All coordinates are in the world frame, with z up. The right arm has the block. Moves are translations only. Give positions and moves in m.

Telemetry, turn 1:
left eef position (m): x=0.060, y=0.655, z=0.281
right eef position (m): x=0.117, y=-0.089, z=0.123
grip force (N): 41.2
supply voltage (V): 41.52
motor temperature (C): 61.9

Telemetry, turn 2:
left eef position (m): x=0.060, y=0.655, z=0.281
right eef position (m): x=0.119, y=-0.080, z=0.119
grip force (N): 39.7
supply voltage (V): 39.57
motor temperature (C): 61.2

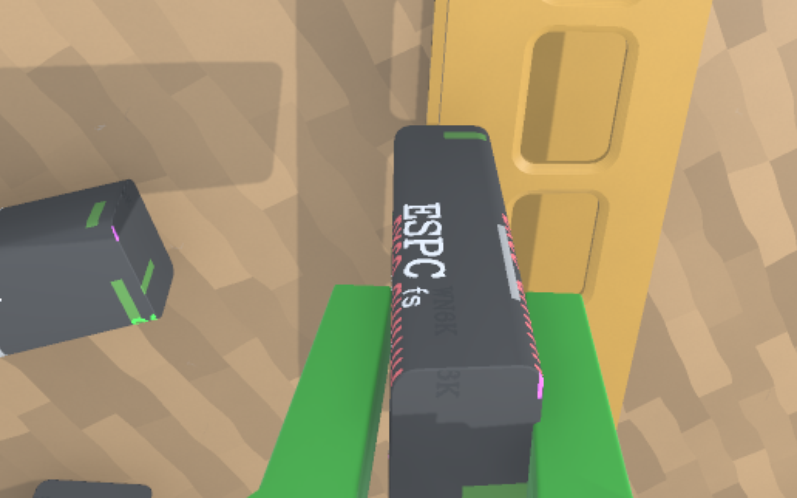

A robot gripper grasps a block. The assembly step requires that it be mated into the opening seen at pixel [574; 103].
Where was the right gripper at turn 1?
x=0.117, y=-0.089, z=0.123

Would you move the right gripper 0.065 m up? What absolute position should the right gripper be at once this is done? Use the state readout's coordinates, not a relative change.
x=0.119, y=-0.080, z=0.184

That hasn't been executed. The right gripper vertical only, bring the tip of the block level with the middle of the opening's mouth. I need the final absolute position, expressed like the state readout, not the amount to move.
x=0.119, y=-0.080, z=0.108
